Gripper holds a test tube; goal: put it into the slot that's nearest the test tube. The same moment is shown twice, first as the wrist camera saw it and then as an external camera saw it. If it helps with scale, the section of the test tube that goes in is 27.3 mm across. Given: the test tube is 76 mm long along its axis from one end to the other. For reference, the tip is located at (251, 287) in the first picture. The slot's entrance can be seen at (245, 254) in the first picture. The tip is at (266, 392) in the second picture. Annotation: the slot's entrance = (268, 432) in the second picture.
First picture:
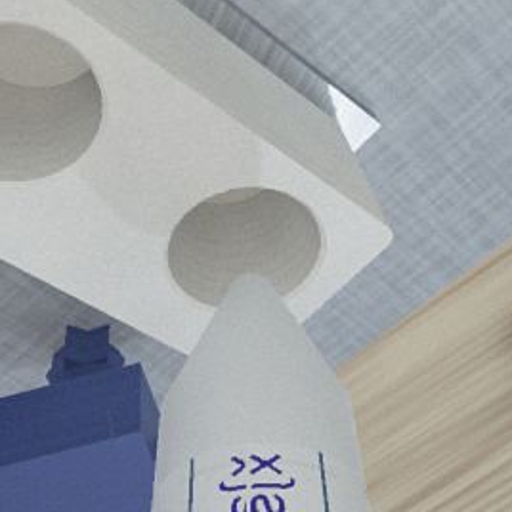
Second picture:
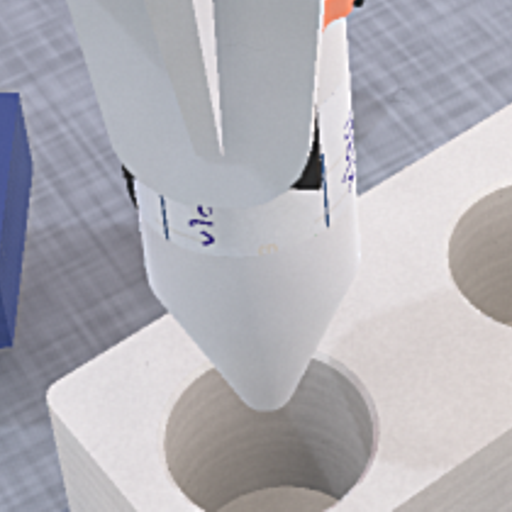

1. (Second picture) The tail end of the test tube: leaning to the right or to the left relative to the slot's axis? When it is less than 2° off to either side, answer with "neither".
neither
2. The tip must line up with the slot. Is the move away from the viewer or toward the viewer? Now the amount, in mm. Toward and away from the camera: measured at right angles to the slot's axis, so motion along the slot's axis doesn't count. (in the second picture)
toward, 0.1 mm
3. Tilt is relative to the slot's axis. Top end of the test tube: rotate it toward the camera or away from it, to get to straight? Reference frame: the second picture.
Toward
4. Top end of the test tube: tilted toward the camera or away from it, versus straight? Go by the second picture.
Away
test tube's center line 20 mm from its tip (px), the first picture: (255, 389)
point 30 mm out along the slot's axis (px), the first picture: (273, 394)
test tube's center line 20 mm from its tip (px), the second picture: (255, 282)
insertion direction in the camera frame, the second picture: [0.04, 0.74, 0.67]
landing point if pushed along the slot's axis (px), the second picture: (270, 431)
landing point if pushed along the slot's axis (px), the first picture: (244, 253)
